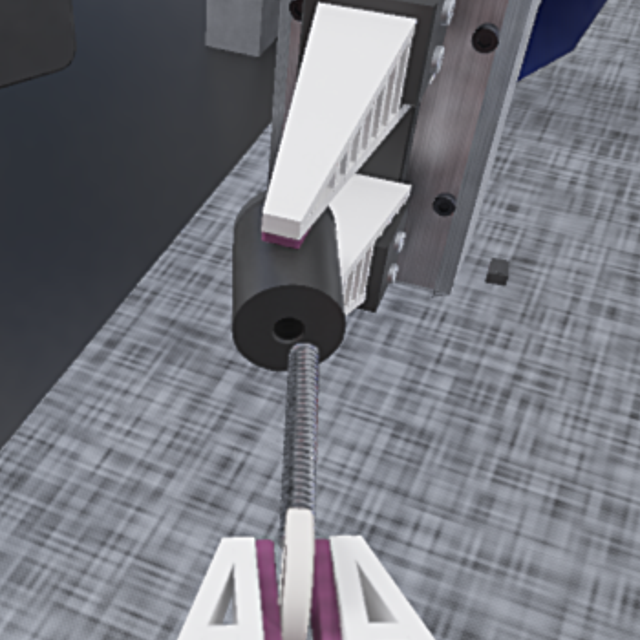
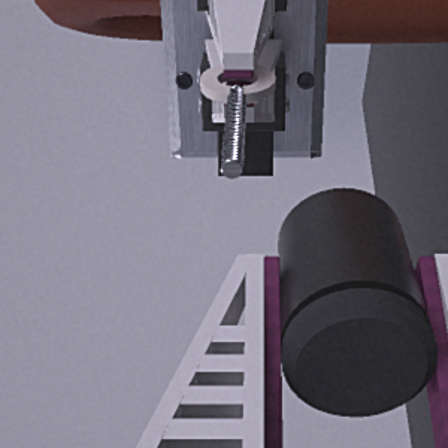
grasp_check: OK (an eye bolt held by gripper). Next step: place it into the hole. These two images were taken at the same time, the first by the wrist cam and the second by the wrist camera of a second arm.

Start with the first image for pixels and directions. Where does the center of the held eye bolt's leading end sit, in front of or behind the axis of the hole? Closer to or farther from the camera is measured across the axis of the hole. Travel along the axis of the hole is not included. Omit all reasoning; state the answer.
in front
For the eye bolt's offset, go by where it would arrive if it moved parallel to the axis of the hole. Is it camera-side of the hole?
Yes.
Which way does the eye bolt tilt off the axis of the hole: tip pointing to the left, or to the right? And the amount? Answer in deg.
4° right
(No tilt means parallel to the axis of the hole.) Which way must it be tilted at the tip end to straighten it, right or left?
left
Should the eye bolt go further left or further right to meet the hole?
left
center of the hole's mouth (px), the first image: (288, 330)
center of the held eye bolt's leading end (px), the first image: (304, 353)
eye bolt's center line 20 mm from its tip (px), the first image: (299, 473)
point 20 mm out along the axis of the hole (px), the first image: (292, 423)
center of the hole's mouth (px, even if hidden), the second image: (340, 242)
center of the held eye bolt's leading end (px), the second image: (231, 169)
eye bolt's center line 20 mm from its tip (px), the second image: (235, 116)
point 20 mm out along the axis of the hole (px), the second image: (329, 178)
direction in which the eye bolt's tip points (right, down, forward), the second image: [0.00, 0.59, -0.80]
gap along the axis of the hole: 23 mm
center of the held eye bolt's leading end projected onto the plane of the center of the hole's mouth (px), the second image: (226, 242)
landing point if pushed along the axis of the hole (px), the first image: (297, 242)
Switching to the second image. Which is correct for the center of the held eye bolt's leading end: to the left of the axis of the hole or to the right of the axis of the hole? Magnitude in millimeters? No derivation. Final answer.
16 mm left
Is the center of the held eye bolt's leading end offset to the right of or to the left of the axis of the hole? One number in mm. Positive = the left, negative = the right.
16
